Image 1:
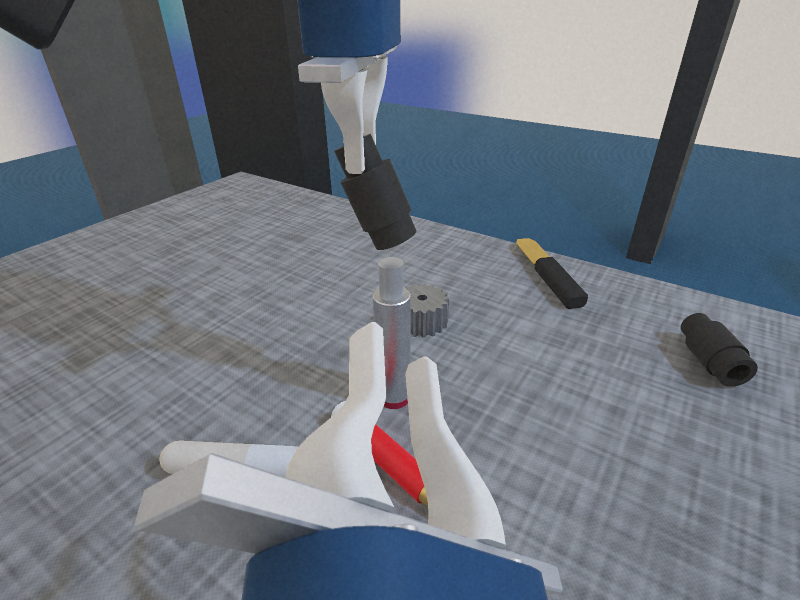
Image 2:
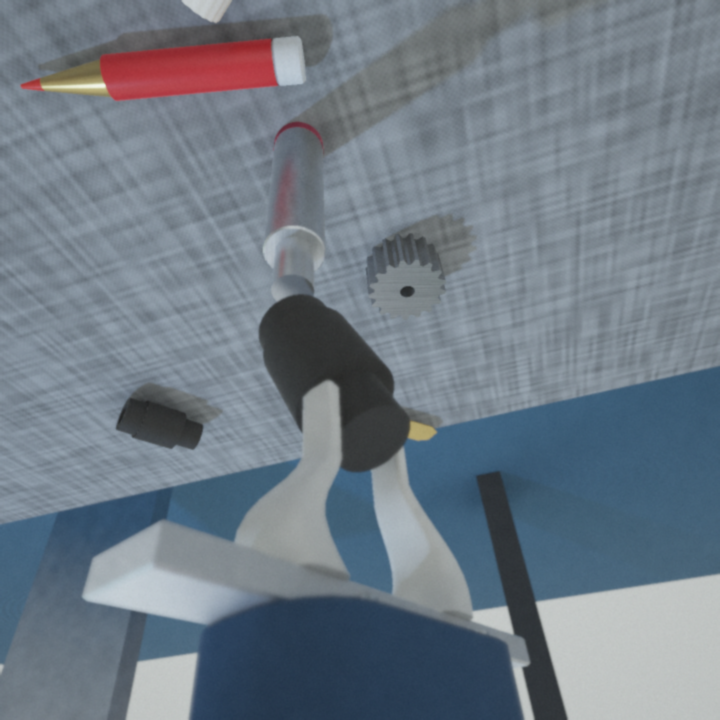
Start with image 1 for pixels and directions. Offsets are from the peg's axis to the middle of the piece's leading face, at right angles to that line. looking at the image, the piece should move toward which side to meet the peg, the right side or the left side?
the left side
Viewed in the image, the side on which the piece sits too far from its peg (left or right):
Right
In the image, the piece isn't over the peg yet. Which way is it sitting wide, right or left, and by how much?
Right, 3 mm
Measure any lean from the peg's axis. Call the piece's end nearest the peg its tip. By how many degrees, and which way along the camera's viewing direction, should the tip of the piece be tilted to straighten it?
11° away from the camera
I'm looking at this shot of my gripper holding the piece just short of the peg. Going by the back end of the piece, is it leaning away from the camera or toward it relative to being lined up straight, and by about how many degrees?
Away from the camera, 11°
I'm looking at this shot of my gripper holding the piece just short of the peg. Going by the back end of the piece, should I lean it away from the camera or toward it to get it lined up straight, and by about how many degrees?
Toward the camera, 11°
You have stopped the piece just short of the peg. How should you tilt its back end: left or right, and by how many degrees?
Right, 23°
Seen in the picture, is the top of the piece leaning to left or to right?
left
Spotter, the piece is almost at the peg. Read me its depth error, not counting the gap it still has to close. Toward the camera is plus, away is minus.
-3 mm
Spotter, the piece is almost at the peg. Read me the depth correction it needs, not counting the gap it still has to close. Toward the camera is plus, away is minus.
+3 mm
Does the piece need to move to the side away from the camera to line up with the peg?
No
